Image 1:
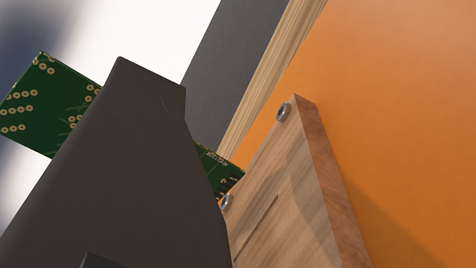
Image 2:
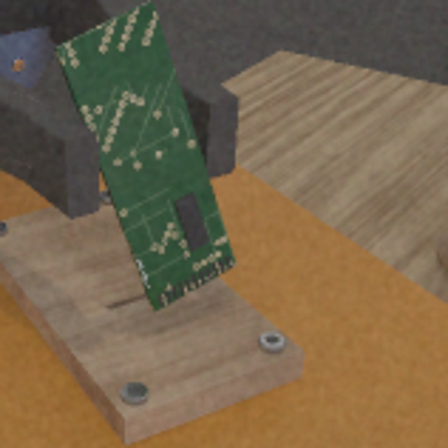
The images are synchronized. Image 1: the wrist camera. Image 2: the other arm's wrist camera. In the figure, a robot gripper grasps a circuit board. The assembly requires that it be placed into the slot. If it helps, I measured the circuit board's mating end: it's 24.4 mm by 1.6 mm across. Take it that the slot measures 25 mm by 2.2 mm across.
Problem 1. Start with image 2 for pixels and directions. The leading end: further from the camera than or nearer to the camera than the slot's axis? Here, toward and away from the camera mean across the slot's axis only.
nearer
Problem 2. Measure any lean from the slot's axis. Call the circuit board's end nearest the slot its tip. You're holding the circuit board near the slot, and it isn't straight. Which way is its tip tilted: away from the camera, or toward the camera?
toward
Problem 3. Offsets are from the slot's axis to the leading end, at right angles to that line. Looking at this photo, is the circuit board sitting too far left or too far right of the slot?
It's sitting too far right.
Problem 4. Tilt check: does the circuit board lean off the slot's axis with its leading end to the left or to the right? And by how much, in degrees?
19 deg right
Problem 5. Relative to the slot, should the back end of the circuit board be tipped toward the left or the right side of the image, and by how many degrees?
Toward the right side, 19 degrees
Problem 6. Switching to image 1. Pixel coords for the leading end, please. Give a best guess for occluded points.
x=218, y=199
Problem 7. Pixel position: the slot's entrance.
x=255, y=229
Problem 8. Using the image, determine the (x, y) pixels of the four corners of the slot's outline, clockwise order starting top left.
x=277, y=193, x=278, y=197, x=233, y=264, x=233, y=259
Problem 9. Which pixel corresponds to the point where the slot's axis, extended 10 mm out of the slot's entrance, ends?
x=223, y=215
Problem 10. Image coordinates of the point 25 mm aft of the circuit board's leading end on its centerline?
x=151, y=164
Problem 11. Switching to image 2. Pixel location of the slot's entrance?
x=149, y=294
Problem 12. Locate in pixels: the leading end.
x=195, y=288
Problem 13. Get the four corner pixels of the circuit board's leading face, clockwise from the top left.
x=152, y=310, x=233, y=264, x=237, y=265, x=155, y=312
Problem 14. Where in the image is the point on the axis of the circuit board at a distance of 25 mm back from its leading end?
x=164, y=198
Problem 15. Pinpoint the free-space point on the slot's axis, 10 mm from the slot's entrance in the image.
x=149, y=262
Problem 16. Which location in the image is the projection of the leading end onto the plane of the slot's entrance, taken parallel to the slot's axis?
x=193, y=318
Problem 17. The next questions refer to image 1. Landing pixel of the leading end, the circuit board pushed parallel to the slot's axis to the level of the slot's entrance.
x=245, y=212
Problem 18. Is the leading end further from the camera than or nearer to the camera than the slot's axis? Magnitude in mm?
14.9 mm further
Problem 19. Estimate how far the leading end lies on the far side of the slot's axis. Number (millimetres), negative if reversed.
14.9
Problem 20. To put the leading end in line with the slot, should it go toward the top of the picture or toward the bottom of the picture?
down
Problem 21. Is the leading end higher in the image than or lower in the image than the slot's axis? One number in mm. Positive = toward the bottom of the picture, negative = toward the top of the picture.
-3.4
